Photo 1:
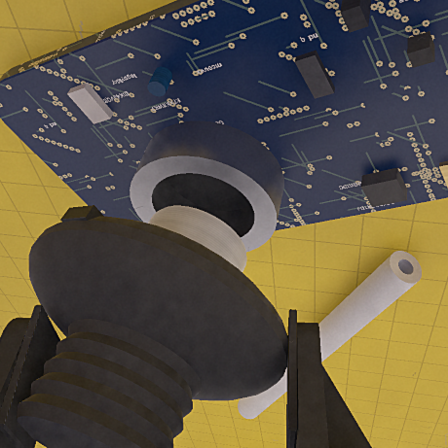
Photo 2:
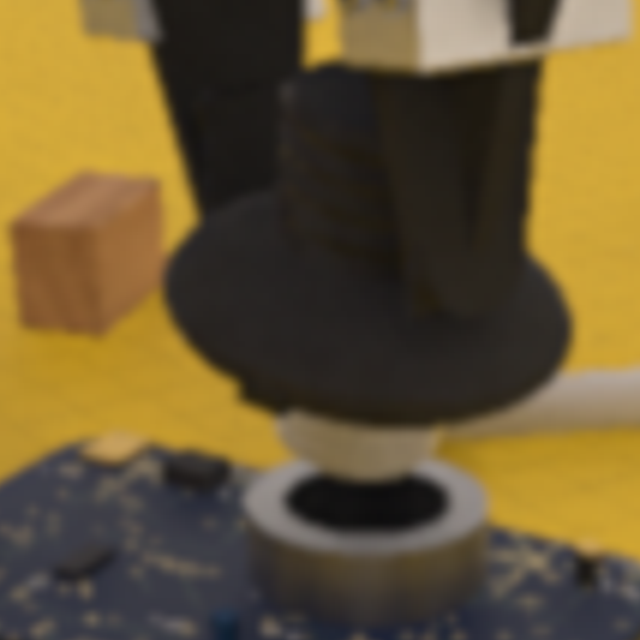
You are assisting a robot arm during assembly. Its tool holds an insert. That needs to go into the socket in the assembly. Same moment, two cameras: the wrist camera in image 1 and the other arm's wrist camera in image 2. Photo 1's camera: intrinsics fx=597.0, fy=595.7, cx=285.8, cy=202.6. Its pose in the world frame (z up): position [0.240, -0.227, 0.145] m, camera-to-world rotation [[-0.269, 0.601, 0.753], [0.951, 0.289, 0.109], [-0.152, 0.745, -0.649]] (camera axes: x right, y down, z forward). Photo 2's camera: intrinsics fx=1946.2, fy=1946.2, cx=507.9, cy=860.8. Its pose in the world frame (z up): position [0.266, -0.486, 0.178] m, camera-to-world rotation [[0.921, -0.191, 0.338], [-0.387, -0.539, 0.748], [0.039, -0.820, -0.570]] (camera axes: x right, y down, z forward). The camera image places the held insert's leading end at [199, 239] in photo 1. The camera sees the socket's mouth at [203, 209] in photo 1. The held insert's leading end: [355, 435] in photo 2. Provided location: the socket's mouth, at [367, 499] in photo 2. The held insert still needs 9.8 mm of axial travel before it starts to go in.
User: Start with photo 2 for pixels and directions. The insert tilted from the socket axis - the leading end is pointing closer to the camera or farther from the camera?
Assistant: Farther
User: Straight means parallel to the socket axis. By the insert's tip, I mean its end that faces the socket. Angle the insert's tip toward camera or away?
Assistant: toward
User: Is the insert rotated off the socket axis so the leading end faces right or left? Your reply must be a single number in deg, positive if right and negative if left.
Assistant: -6
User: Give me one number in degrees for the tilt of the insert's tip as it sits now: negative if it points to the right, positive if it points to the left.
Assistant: +6°
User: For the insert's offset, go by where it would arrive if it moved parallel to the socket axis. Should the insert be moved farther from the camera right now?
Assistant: No
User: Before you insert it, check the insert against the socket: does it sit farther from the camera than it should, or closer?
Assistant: Farther
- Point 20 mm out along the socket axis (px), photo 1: [181, 277]
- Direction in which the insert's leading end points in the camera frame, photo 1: [0.32, -0.72, 0.62]
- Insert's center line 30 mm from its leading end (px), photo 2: [377, 243]
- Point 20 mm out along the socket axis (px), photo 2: [367, 370]
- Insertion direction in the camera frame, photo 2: [-0.04, 0.82, 0.57]
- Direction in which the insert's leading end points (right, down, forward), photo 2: [-0.15, 0.73, 0.67]
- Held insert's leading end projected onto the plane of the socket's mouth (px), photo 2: [355, 496]
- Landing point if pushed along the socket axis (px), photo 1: [209, 208]
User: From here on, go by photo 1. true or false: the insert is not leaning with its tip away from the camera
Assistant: true
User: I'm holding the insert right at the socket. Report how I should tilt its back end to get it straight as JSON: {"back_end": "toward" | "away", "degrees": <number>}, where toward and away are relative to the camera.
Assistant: {"back_end": "toward", "degrees": 3}
